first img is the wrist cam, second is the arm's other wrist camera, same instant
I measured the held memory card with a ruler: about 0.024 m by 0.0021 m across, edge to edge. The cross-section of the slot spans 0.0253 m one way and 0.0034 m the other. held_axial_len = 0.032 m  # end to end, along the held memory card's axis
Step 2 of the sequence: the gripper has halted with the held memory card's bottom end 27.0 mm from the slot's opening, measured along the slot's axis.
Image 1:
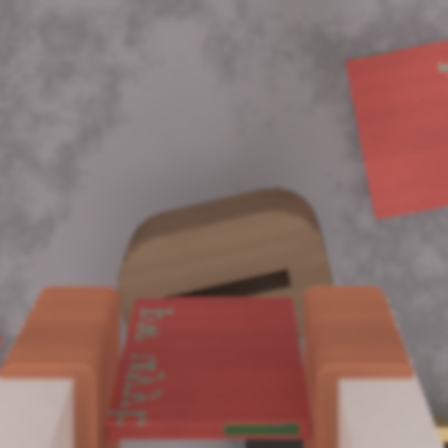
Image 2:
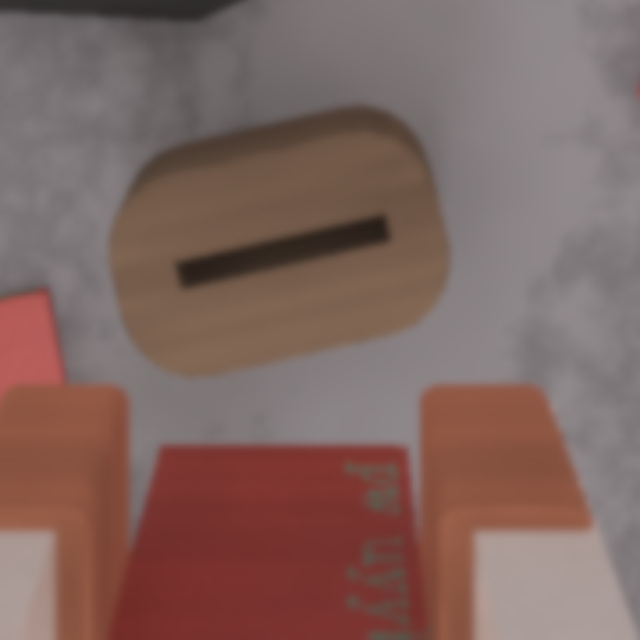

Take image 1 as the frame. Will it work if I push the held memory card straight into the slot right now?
No. Roll the held memory card 13.0° counterclockwise, as seen from its back end. Shift the held memory card 1 mm right and 10 mm farther from the camera. Then guide it straight in.
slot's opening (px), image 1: (222, 293)
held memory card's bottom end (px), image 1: (213, 303)
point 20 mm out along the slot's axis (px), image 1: (220, 348)
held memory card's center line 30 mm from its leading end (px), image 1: (209, 421)
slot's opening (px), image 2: (283, 251)
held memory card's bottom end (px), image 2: (284, 454)
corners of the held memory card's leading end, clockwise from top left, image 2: (160, 442), (408, 444), (408, 466), (160, 464)
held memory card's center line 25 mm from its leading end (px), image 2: (271, 608)
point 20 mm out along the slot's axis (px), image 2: (277, 318)
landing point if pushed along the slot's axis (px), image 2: (290, 341)
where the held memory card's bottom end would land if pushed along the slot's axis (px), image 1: (218, 236)

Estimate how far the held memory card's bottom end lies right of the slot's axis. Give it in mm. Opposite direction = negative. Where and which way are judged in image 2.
+2

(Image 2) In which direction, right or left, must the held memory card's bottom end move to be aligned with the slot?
left
